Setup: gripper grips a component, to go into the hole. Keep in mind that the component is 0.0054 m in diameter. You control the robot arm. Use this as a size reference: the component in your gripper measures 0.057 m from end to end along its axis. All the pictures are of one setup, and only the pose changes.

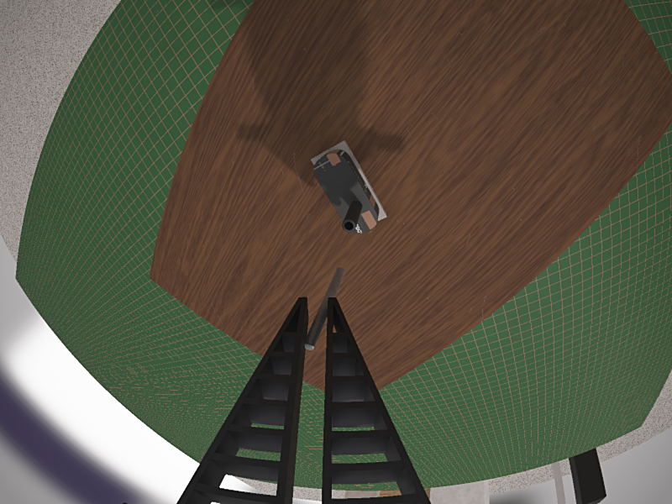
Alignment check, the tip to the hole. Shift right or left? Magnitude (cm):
0.4 cm left
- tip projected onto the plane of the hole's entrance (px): [348, 246]
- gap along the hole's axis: 2.9 cm

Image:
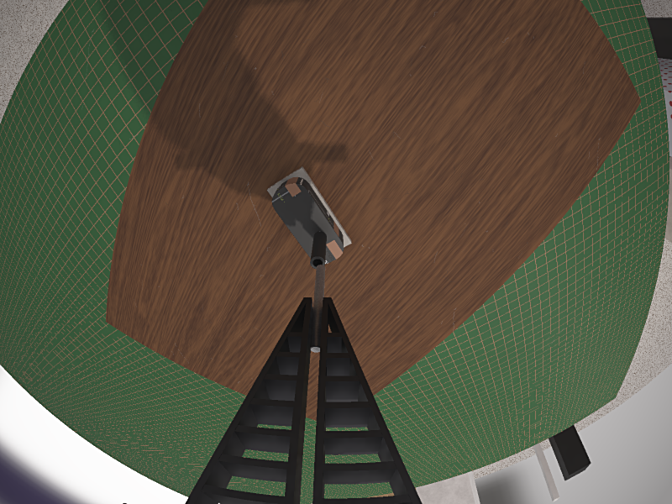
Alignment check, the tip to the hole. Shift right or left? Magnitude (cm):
0.2 cm left
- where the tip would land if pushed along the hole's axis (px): [321, 262]
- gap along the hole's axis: 0.6 cm

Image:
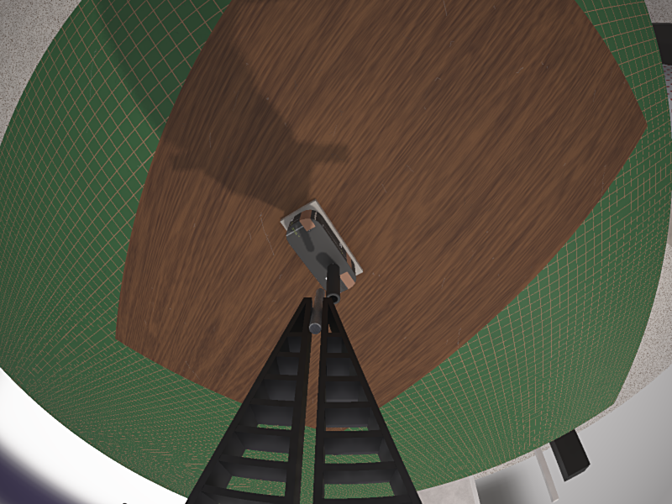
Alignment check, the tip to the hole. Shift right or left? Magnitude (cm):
0.8 cm right
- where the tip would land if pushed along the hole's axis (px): [320, 291]
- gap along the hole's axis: 0.1 cm

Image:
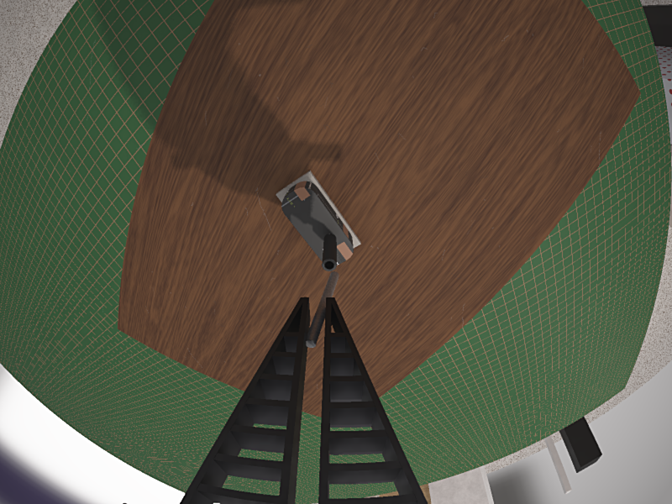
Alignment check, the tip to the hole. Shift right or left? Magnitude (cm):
0.3 cm left
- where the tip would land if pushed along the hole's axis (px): [334, 266]
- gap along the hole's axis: 0.9 cm

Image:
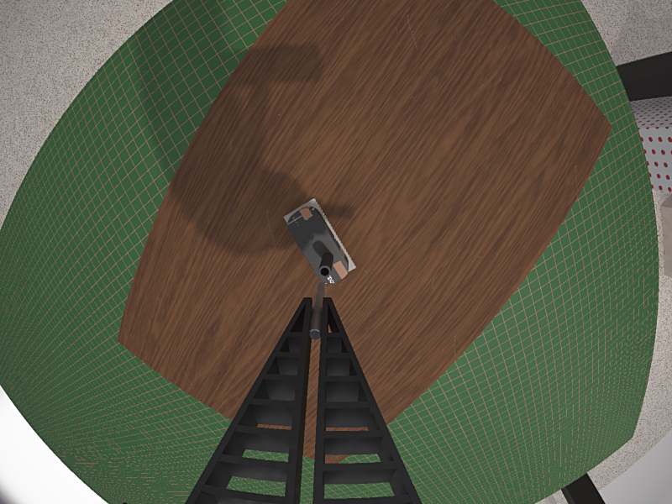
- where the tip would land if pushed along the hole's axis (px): [324, 271]
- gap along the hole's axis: 2.7 cm

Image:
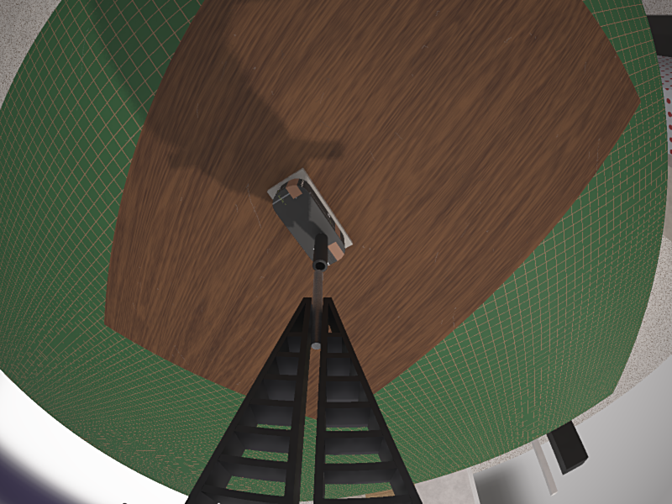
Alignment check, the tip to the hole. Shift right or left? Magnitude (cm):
0.1 cm right
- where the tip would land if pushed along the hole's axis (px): [318, 270]
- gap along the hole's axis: 0.3 cm

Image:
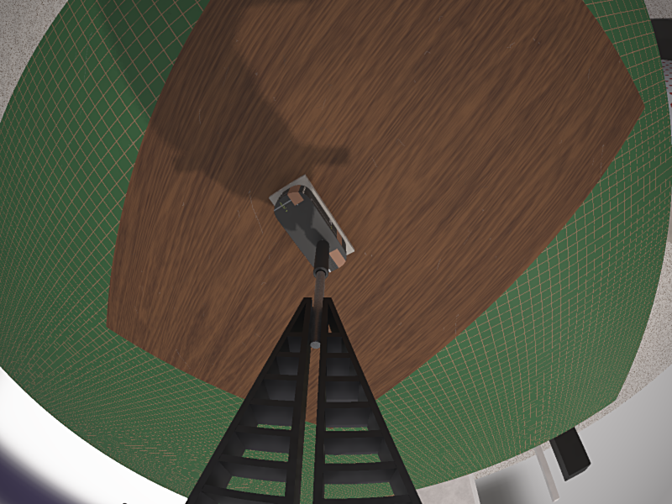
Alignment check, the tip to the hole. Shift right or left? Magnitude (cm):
0.0 cm
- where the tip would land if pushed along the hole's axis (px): [320, 273]
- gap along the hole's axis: 0.0 cm

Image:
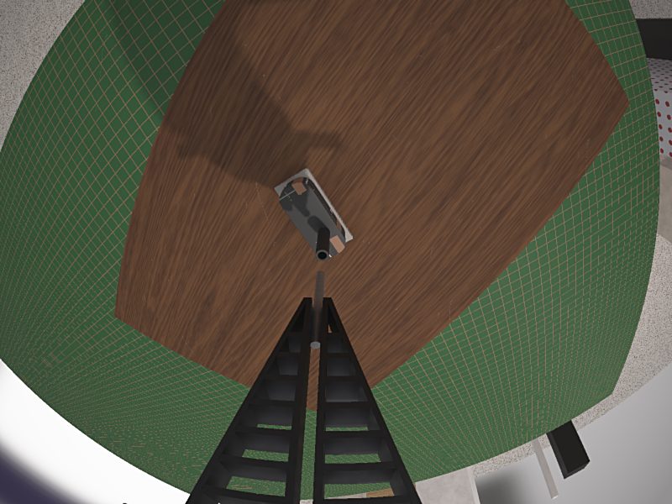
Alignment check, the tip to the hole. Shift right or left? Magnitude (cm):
0.0 cm
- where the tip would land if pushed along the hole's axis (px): [322, 255]
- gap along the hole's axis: 2.2 cm
